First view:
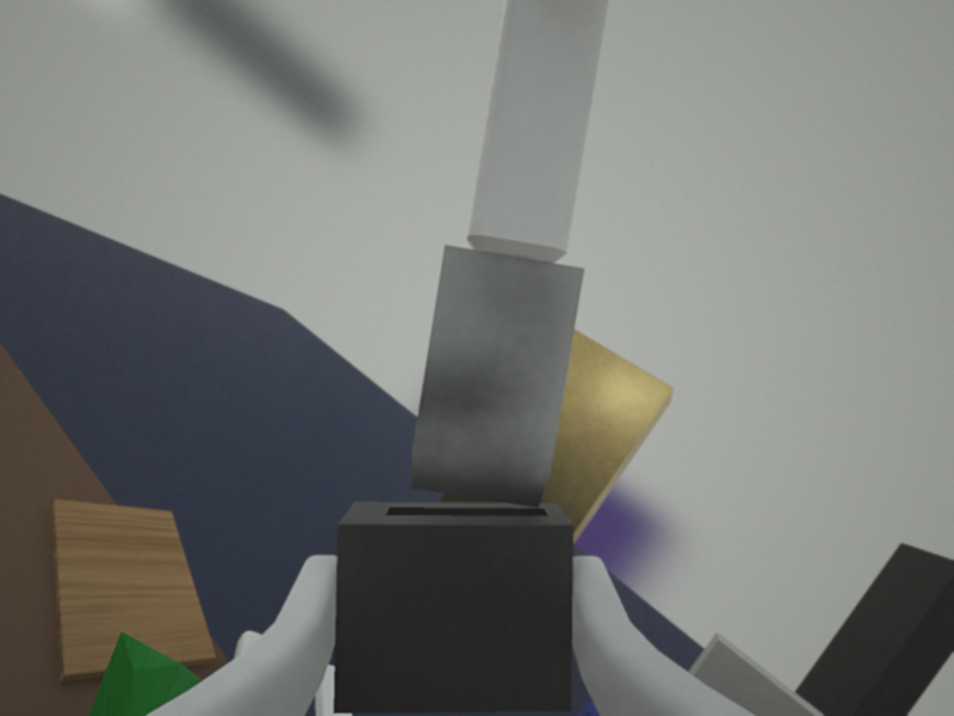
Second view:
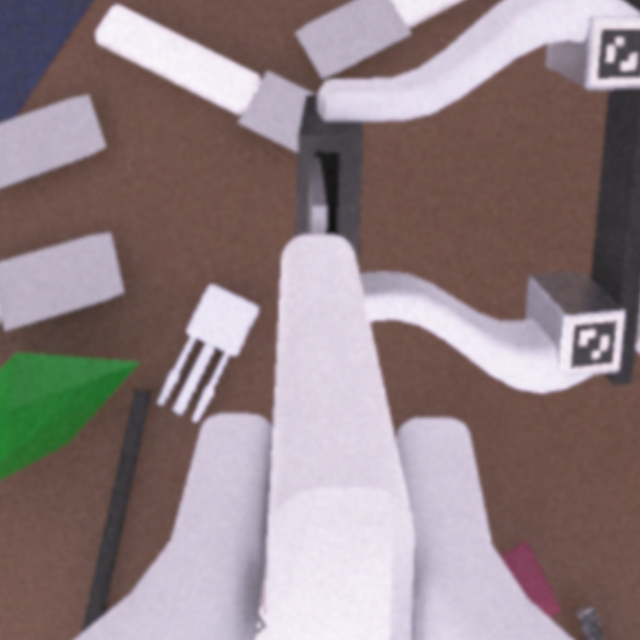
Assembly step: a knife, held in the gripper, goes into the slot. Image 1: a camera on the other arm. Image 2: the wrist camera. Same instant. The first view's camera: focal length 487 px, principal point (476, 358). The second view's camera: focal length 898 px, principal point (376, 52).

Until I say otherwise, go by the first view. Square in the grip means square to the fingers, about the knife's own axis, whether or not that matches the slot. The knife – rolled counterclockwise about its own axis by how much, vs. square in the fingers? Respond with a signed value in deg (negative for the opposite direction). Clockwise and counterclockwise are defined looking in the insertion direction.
0

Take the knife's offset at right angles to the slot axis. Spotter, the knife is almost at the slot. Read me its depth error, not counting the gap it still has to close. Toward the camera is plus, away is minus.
-3.0 mm

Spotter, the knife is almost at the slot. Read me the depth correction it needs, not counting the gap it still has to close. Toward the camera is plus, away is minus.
+3.0 mm

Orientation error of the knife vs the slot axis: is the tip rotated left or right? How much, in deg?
8° left
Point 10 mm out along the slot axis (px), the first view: (468, 460)
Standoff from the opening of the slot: 2.0 mm

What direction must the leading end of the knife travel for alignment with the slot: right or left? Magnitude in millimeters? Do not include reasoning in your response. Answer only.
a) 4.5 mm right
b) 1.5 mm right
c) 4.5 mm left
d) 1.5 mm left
d

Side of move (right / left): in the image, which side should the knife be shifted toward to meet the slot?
Left
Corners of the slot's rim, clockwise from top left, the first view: (389, 507), (543, 508), (548, 516), (385, 515)
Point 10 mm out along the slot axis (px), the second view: (324, 237)
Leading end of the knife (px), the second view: (312, 215)
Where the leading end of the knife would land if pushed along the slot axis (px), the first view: (474, 507)
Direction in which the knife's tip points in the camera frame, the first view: [-0.16, 0.99, 0.04]
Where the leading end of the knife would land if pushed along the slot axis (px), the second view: (312, 211)
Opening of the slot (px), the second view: (325, 218)
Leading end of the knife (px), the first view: (475, 497)
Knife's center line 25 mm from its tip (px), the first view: (495, 375)
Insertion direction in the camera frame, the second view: [-0.02, -0.21, 0.98]
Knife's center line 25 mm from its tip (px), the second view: (314, 248)
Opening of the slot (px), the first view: (467, 511)
